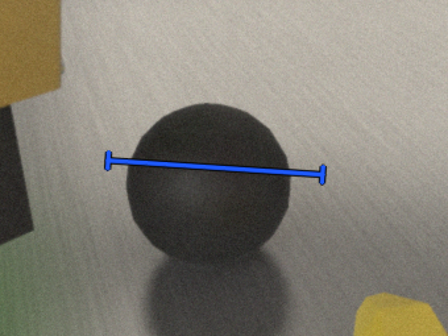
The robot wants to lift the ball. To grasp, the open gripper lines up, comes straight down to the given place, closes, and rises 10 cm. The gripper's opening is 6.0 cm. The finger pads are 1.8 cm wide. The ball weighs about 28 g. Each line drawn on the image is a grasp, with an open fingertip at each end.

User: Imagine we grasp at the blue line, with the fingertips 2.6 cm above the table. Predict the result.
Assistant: It's held firmly, and lifts cleanly.
